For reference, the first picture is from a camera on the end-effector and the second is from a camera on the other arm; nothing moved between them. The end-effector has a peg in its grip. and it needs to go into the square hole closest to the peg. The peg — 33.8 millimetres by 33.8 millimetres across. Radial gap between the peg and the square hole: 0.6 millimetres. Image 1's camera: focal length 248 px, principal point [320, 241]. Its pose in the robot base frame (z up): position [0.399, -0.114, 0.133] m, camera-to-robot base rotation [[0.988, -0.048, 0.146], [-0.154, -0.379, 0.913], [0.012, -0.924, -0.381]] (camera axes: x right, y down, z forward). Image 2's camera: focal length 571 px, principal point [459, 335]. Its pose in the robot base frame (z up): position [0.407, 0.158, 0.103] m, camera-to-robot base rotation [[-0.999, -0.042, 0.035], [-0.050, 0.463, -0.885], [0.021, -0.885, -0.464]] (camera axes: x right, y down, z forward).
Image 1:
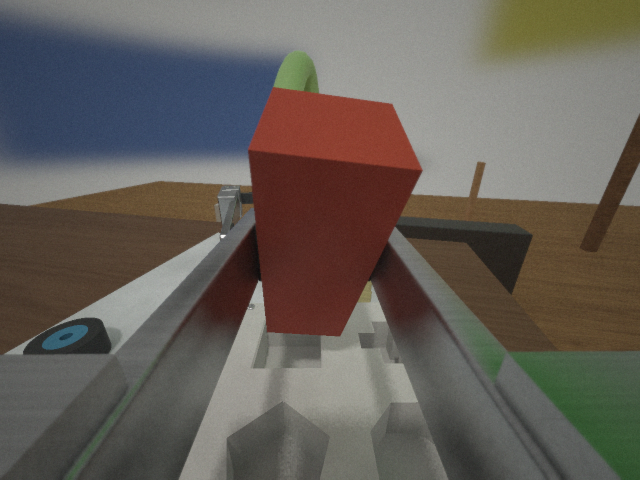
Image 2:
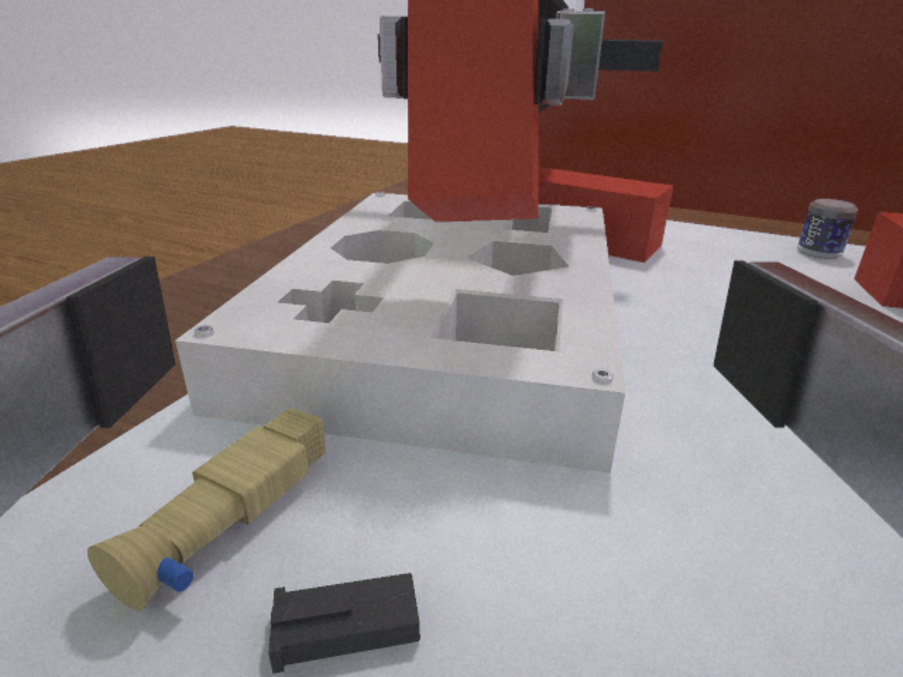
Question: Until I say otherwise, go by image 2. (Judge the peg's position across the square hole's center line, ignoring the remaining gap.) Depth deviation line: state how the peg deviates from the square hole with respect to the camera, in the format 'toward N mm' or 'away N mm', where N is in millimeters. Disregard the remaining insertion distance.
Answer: away 7 mm
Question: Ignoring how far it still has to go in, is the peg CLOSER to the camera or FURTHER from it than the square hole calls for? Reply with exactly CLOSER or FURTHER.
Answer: FURTHER
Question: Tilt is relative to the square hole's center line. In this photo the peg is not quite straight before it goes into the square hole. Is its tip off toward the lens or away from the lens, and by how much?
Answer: Toward the lens, 27.1°
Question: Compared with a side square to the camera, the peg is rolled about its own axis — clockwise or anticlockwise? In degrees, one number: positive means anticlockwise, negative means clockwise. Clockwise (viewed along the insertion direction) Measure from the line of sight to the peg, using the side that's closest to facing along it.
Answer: -8.5
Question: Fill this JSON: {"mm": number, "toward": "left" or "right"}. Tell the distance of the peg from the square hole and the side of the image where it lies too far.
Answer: {"mm": 9, "toward": "left"}
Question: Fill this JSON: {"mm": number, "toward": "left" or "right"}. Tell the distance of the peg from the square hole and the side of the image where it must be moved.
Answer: {"mm": 9, "toward": "right"}
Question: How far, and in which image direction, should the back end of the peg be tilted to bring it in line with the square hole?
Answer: 2.8° to the right
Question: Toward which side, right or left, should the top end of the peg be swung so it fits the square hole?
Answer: right
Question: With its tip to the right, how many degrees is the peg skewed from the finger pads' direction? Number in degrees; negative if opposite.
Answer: 5.9
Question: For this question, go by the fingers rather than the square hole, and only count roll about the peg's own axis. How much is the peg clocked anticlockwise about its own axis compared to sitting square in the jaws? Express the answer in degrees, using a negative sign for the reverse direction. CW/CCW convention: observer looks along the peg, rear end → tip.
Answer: -1.4
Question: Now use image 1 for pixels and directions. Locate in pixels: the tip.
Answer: [305, 301]
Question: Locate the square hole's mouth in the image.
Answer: [290, 340]
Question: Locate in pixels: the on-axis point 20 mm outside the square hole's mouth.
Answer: [289, 312]
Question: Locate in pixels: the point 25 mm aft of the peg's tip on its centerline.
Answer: [310, 273]
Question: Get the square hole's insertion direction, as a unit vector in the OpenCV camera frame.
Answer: [-0.01, 0.92, 0.38]
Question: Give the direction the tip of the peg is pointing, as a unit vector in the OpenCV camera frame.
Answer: [-0.12, 0.65, 0.75]
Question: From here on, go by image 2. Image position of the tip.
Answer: [478, 209]
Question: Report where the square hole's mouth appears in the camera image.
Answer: [501, 317]
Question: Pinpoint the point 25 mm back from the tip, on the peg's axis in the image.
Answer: [478, 125]
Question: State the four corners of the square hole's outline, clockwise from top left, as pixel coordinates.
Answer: [456, 290], [559, 299], [555, 349], [433, 336]
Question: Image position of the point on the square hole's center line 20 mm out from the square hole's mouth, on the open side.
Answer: [505, 255]
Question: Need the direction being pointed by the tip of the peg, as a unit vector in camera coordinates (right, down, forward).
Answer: [0.00, 1.00, 0.01]
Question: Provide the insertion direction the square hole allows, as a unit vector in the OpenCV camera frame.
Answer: [-0.02, 0.89, 0.46]
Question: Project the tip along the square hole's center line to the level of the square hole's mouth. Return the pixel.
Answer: [474, 306]
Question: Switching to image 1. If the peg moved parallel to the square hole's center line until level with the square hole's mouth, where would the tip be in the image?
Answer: [306, 348]
